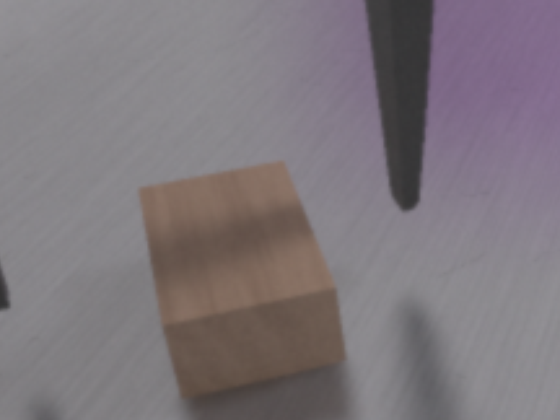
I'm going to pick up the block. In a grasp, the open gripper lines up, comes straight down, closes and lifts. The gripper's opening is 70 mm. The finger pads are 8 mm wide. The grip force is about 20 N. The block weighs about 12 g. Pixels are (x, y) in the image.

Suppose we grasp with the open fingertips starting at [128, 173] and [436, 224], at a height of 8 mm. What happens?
It slips out as the fingers close.
